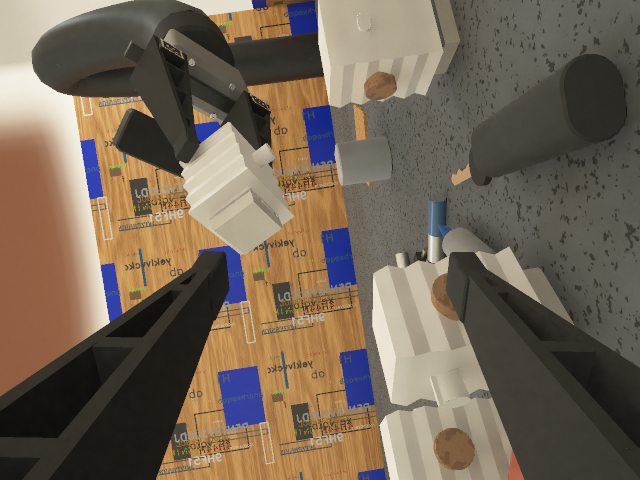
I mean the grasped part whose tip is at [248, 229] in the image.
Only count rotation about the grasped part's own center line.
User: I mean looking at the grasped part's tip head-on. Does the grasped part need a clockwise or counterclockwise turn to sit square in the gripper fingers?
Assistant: Counterclockwise

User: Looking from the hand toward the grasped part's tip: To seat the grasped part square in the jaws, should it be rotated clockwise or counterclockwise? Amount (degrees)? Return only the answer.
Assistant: Clockwise, 18.6°
